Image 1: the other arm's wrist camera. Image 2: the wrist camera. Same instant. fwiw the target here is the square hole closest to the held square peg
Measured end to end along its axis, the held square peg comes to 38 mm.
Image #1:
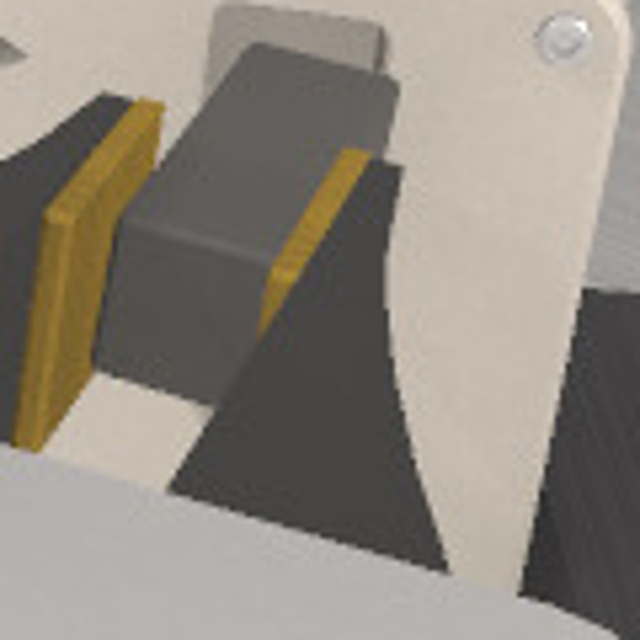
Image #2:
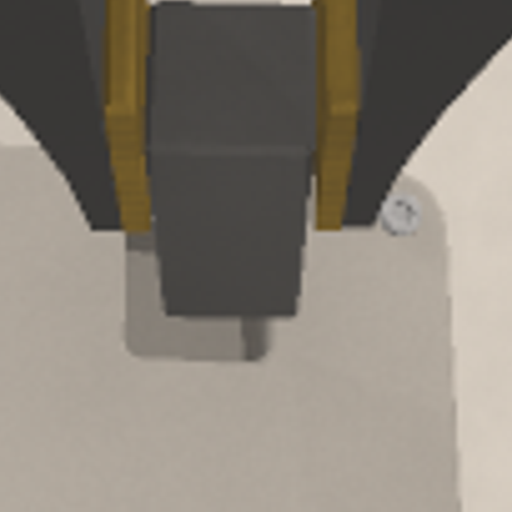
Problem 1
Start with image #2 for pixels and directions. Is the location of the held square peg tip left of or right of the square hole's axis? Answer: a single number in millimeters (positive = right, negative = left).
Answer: 1.8

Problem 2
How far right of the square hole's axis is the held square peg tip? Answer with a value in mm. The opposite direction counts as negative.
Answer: 1.8

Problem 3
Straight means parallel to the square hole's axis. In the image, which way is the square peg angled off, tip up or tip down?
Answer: Tip down

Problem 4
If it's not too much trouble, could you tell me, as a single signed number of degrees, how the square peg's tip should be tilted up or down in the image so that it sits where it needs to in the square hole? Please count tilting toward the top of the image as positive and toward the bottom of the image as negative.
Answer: +4°

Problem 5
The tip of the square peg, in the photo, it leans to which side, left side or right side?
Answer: right

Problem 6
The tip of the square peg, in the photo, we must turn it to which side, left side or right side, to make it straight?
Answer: left

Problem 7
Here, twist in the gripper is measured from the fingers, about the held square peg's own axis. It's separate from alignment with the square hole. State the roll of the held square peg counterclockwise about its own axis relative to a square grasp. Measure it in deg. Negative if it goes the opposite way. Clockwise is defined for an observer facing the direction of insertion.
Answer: -2

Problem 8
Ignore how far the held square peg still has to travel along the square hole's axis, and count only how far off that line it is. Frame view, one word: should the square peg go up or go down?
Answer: down

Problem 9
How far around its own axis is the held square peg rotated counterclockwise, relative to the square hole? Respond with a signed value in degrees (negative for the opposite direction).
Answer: -3
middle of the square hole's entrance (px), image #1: (289, 94)
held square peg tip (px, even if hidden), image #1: (311, 127)
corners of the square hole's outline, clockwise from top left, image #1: (214, 4), (389, 28), (363, 182), (192, 157)
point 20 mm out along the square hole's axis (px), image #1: (281, 209)
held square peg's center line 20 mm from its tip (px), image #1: (251, 220)
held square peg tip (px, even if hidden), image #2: (232, 257)
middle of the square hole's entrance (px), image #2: (198, 287)
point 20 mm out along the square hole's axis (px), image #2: (241, 228)
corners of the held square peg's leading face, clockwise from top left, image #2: (174, 199), (293, 202), (291, 315), (169, 313)
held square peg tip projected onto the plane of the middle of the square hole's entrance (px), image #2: (216, 278)
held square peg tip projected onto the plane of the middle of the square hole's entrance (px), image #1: (313, 86)

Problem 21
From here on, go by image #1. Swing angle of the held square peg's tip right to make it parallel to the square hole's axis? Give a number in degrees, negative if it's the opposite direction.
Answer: -11

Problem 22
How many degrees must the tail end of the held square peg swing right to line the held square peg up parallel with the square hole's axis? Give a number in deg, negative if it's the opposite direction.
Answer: 11
